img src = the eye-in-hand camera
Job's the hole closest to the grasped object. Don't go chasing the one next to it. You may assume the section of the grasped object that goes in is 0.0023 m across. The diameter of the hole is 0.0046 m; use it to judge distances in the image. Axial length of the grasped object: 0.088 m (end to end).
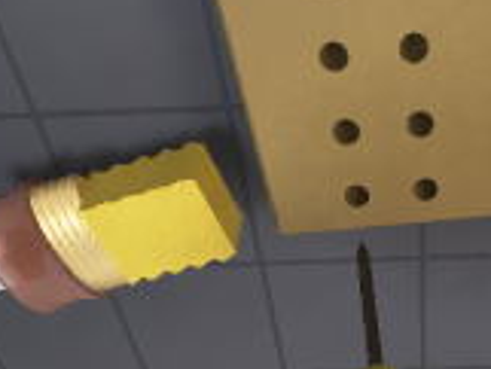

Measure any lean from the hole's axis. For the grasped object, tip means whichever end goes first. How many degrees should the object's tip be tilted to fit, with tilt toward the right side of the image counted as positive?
5°
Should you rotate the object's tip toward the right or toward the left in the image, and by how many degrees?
Toward the right, 5°
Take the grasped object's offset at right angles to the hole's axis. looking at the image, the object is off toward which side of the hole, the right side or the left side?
the right side
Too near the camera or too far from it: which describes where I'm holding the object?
Too far from it.
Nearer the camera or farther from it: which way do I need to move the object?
Nearer the camera.
